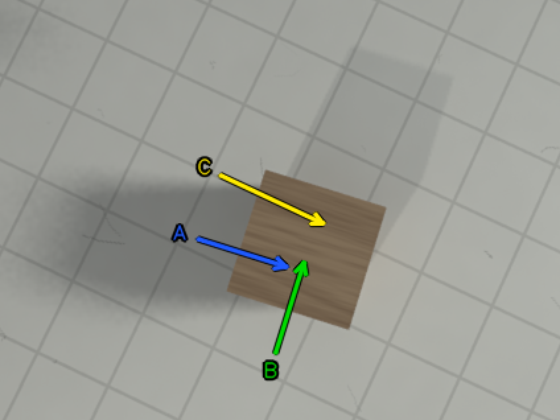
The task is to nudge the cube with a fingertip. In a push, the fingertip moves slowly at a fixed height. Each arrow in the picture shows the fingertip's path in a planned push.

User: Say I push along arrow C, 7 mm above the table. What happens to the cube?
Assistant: It slides, and turns clockwise by about 25° (seen from above).
